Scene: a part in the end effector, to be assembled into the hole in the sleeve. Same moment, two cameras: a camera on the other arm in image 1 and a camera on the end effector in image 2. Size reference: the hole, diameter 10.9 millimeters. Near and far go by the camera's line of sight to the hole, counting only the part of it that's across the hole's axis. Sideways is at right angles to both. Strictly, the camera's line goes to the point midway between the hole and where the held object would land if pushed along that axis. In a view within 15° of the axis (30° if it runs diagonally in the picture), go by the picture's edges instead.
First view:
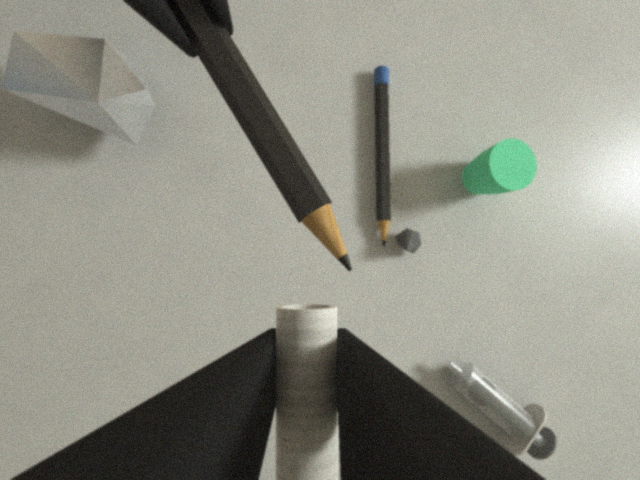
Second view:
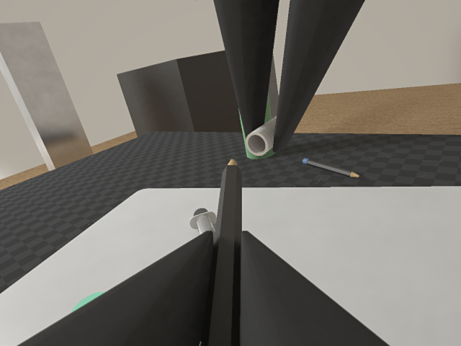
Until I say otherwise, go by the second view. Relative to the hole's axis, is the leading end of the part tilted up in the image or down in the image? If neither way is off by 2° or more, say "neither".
Up
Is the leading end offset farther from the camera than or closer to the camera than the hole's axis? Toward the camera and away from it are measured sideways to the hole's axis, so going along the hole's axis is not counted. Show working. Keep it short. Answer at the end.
The second view: leading end at [233, 158], hole at [256, 144]
The first view: leading end at [350, 270], hole at [306, 306]
Let g be the gap along the axis, d the offset away from the second view's camera, and s the offset downward in the second view
s ≈ -1.5 mm
In the second view it looks 15.0 mm out along the axis: 0.59 g + 0.81 d + 0.01 s = 15.0
In the first view it looks 8.6 mm out along the axis: 0.99 g + 0.06 d + 0.08 s = 8.6
Solving: g = 8.0 mm, d = 12.7 mm
=> Farther
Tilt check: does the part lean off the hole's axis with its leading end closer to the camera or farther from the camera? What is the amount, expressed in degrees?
25° farther
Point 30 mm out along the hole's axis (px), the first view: [306, 175]
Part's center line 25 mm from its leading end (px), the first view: [298, 184]
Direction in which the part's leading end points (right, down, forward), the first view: [0.52, 0.85, -0.05]
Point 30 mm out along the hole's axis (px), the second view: [226, 167]
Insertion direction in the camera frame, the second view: [0.54, -0.43, 0.72]
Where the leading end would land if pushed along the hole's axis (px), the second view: [240, 152]
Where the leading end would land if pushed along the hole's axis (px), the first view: [351, 303]
